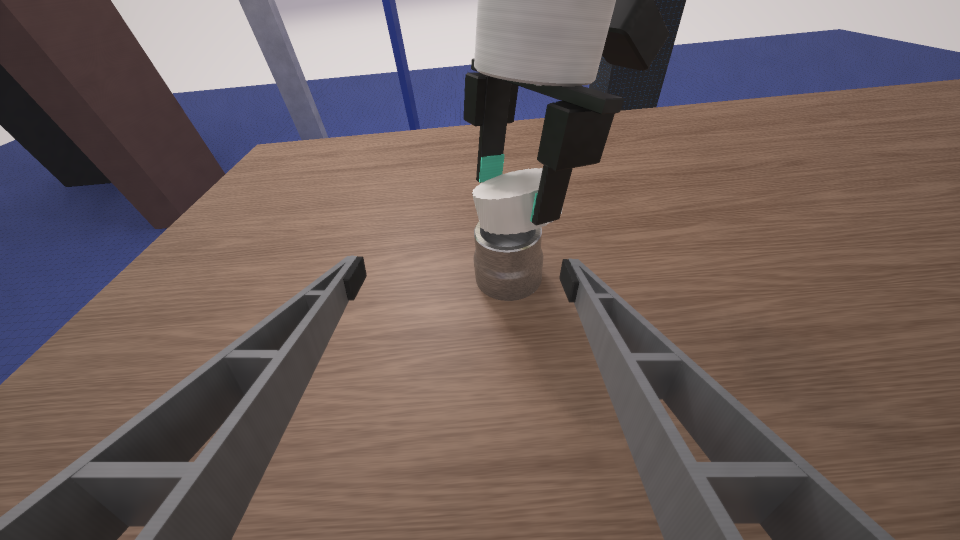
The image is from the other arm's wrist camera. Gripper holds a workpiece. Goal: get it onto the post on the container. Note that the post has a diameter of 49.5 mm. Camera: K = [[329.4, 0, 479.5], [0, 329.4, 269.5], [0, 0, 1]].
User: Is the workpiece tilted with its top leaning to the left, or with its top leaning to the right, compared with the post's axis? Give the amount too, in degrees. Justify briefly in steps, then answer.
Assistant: Bottom at (520, 215)
20 mm back along its center line: (514, 186)
If it were straight, that would be at (520, 188)
The difference has a component of 5.8 px to the left
At about 1.59 px/mm, that's 5.8 / 1.59 = 3.6 mm
Its top leans asin(3.6 / 20) = 10° that way, so its bottom points to the right
Answer: Left, 10 degrees

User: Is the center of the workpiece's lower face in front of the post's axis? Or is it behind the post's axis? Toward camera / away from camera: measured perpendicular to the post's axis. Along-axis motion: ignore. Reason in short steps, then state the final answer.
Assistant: Bottom at (520, 215), post at (507, 229)
Gap along the axis ≈ 17.1 mm
Pushed straight on, it lands at (520, 235)
Its miss has a component of 6.9 px toward the viewer
Scale that way ≈ 0.86 px/mm
Offset = 6.9 / 0.86 = 8.0 mm
Answer: In front

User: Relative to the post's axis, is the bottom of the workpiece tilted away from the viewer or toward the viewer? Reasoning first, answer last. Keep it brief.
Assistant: If it were straight, the workpiece would be seen about 55° from end-on
It's seen about 68° from end-on
Its top leans 68 - 55 = 13° away from the viewer, so its bottom points toward the viewer
Answer: Toward
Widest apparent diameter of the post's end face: 65 px
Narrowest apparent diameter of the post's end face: 39 px
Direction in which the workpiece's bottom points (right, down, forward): [0.24, 0.84, 0.49]
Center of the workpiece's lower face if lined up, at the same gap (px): (507, 209)
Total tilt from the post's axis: 16 degrees
